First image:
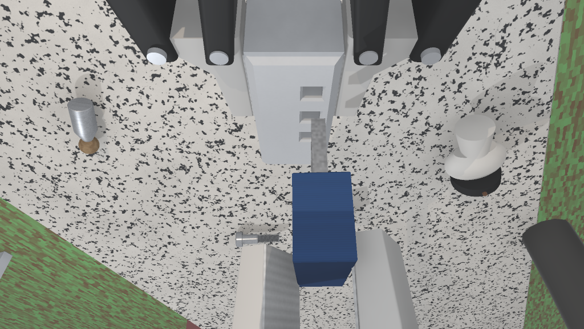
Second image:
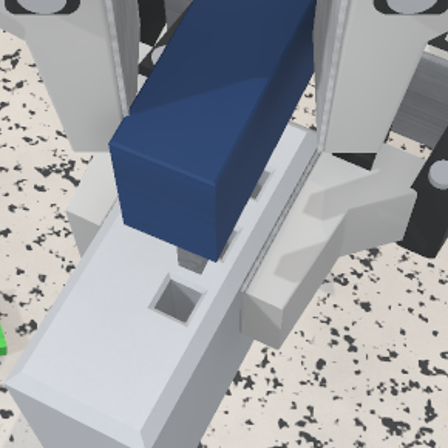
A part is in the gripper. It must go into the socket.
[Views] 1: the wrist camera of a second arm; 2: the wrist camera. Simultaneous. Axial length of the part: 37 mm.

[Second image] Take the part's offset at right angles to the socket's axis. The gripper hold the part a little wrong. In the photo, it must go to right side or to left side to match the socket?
Left side

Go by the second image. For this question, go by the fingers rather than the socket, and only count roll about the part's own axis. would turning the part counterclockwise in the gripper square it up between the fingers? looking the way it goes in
yes

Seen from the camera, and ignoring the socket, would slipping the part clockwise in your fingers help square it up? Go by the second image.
No

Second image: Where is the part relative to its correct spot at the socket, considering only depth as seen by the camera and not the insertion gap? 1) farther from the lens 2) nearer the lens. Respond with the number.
1

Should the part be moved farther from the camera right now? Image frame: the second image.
No

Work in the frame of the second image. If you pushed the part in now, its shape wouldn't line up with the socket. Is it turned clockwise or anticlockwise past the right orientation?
It's turned anticlockwise past it.
